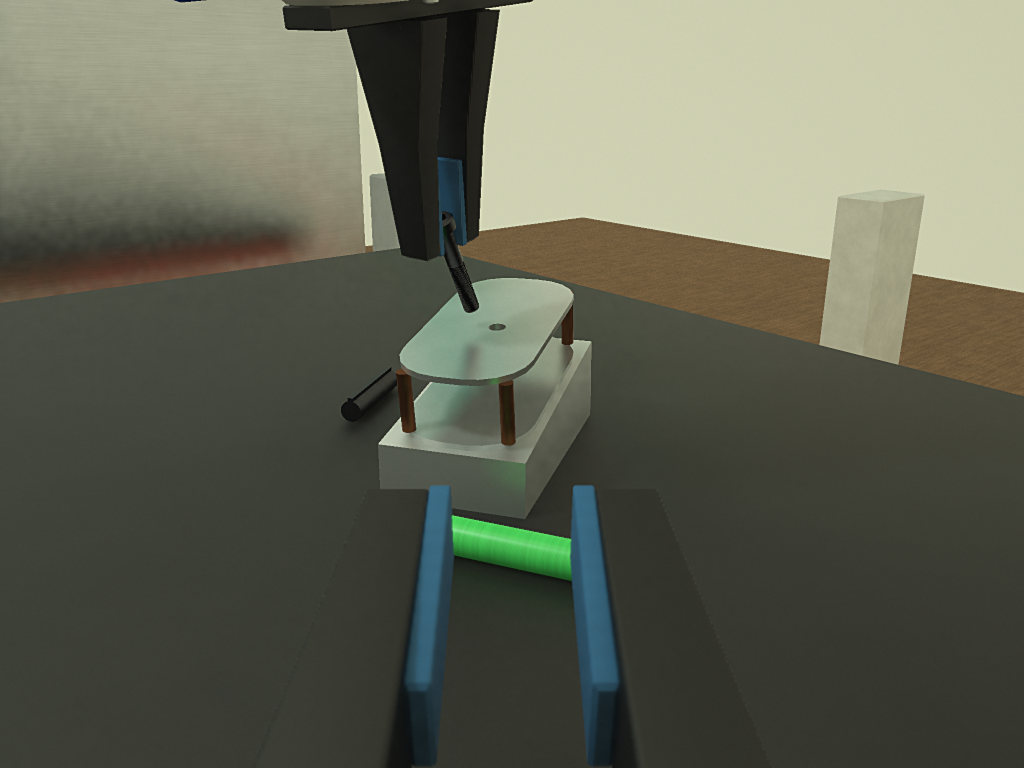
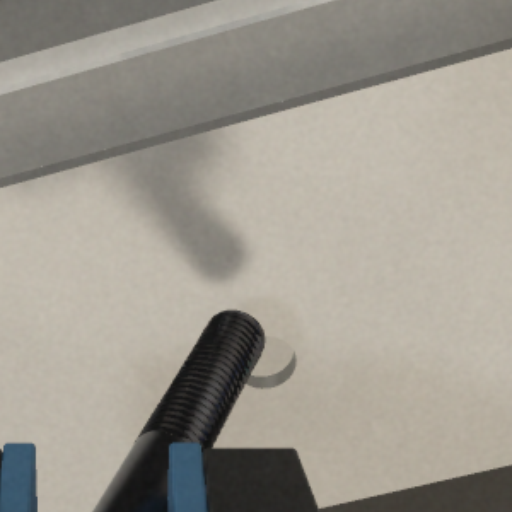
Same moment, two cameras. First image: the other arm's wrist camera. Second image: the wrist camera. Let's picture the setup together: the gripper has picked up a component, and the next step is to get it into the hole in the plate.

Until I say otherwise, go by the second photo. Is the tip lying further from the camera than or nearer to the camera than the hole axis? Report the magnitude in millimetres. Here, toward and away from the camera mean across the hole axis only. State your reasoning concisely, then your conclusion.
The second photo: tip at [236, 335], hole at [265, 362]
The first photo: tip at [471, 307], hole at [497, 327]
Let g be the gap along the axis, d the offset away from the second photo's camera, and s the offset to the right in the second photo
s ≈ -2.3 mm
In the second photo it looks -3.1 mm out along the axis: 0.56 g + 0.83 d + 0.01 s = -3.1
In the first photo it looks 7.4 mm out along the axis: 0.92 g - 0.16 d + 0.36 s = 7.4
Solving: g = 7.4 mm, d = -8.7 mm
So: nearer, 8.7 mm
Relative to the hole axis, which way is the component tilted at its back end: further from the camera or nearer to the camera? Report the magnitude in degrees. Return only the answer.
nearer, 5°
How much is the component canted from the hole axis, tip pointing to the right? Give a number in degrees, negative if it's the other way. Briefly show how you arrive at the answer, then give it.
Tip at [236, 335]
20 mm back along its center line: [169, 452]
If it were straight, that would be at [257, 464]
The difference has a component of 85.2 px to the left
At about 12.05 px/mm, that's 85.2 / 12.05 = 7.1 mm
Its back end leans asin(7.1 / 20) = 21° that way, so its tip points to the right
So: 21
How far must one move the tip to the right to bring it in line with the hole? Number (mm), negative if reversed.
2.3
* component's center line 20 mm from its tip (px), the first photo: [456, 265]
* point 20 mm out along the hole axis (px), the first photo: [494, 275]
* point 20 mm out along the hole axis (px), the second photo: [288, 484]
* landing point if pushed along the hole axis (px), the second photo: [230, 295]
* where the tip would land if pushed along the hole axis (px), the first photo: [472, 326]
